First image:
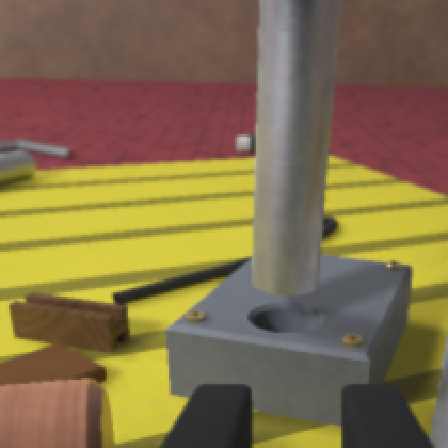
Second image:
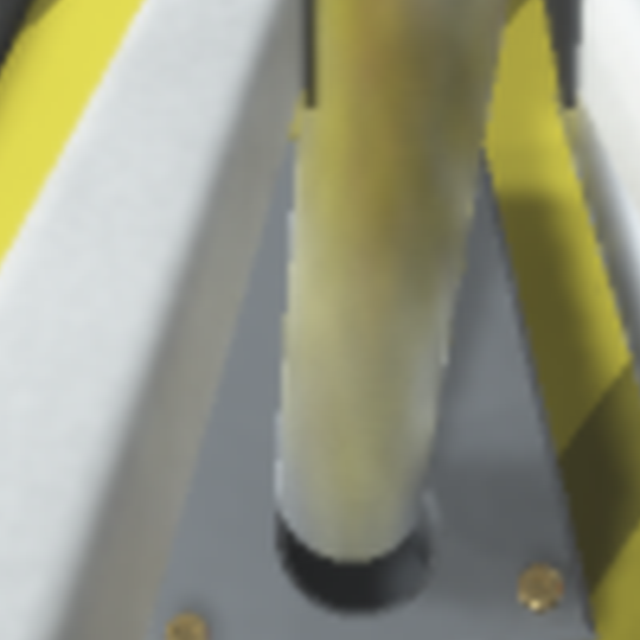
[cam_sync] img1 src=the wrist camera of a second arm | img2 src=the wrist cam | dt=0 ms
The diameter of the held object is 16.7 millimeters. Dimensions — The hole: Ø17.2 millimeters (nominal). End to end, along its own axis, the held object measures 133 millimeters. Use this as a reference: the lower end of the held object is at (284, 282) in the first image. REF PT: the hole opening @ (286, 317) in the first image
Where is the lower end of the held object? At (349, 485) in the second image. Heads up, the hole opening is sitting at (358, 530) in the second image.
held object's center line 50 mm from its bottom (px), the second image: (377, 248)
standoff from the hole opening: 8.5 mm
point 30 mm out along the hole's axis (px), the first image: (288, 199)
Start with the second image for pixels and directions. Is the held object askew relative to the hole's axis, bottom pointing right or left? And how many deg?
left, 2°
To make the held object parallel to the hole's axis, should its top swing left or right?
left
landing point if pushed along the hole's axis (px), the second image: (348, 518)
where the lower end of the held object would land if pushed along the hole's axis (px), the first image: (284, 314)
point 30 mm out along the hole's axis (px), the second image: (364, 408)
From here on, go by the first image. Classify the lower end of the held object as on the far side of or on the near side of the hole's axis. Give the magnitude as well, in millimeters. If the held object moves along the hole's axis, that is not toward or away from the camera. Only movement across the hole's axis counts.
far side, 1.8 mm
